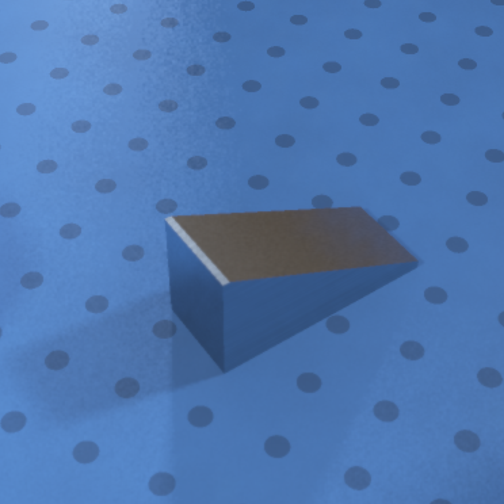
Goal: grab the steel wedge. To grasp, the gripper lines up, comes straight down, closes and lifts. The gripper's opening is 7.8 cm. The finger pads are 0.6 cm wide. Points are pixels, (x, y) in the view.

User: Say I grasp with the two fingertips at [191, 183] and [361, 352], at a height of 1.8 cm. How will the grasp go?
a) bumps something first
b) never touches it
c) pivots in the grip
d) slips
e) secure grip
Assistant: e
